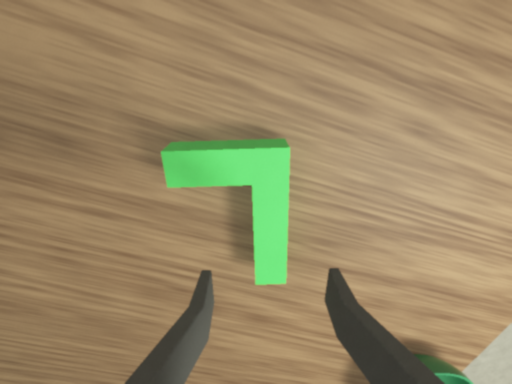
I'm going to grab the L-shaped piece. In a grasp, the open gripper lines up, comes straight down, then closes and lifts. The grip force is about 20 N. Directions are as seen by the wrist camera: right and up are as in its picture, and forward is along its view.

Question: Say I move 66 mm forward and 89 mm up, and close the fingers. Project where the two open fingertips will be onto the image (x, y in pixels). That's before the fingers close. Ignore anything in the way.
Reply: [226, 145] and [304, 144]

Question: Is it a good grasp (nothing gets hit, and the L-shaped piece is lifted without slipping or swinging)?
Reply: No.
